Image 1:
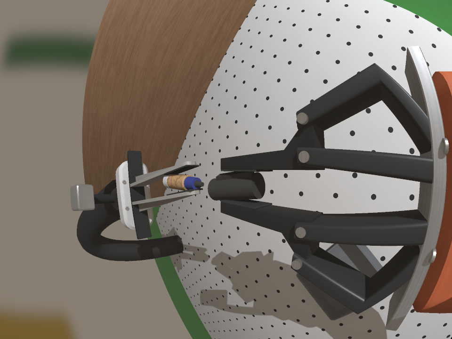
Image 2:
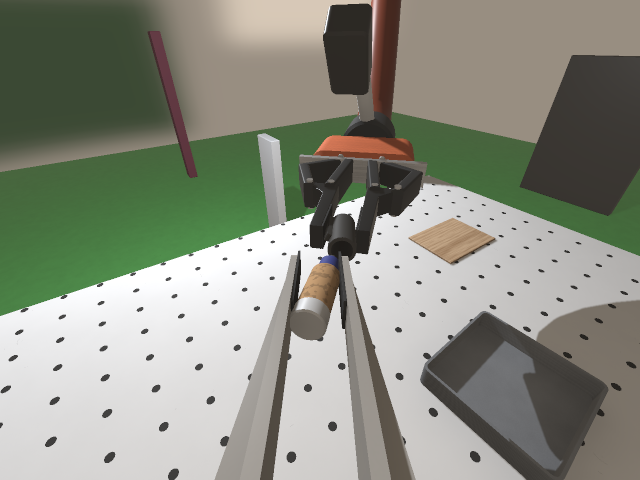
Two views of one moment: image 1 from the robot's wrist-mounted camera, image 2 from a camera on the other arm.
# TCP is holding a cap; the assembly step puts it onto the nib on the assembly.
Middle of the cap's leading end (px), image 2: [341, 250]
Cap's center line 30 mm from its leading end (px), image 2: [342, 227]
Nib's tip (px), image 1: [202, 184]
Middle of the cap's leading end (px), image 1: [215, 189]

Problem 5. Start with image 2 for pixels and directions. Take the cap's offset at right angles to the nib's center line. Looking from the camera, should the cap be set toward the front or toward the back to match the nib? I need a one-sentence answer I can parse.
It should be set toward the front.

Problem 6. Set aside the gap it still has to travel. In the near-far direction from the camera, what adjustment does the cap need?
Move it nearer the camera.

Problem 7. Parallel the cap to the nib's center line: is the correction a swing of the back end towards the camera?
Yes

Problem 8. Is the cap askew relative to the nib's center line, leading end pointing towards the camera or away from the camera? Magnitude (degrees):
Towards, 2°
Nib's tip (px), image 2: [332, 257]

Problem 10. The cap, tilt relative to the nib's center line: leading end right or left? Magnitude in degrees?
Right, 8°

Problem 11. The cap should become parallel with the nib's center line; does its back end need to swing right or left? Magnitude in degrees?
Right, 8°
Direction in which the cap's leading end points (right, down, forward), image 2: [-0.08, 0.44, -0.90]
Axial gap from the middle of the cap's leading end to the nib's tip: 11.2 mm
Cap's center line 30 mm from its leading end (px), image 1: [253, 186]
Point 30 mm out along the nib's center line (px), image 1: [236, 187]
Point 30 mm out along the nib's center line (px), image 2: [342, 231]
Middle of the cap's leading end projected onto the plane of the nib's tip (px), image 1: [204, 188]
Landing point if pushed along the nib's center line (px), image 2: [338, 261]
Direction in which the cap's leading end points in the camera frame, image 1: [-0.75, 0.14, 0.65]

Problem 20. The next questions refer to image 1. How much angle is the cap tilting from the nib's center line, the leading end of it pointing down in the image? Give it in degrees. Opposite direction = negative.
+8

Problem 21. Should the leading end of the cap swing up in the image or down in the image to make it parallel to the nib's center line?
Up

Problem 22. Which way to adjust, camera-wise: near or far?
Near.

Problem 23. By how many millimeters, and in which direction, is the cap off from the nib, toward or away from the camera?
2.1 mm away from the camera
